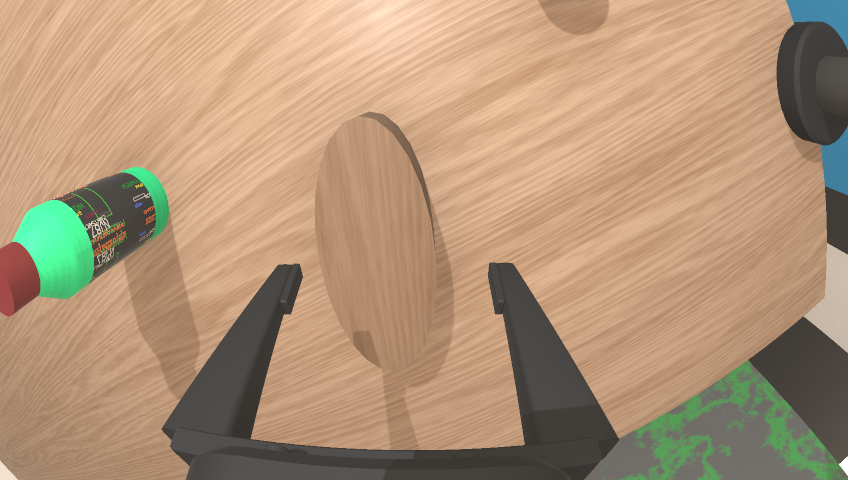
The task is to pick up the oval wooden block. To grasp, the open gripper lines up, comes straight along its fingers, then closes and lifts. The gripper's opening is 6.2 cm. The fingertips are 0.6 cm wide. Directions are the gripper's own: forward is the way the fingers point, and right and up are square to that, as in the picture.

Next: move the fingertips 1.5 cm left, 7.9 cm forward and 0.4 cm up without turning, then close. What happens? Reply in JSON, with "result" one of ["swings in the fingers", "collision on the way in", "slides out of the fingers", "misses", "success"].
{"result": "success"}

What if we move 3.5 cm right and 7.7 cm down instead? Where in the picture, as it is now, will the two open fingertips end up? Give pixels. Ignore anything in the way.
(411, 396) and (542, 390)

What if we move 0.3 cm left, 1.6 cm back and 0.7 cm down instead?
(285, 320) and (482, 321)

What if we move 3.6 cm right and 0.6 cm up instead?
(406, 256) and (592, 253)

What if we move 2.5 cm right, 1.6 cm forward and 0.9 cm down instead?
(381, 259) and (545, 257)

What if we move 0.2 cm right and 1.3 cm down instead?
(315, 297) and (491, 296)

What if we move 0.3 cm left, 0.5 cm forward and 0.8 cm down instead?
(301, 279) and (476, 278)

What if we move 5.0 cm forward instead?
(329, 195) and (472, 193)
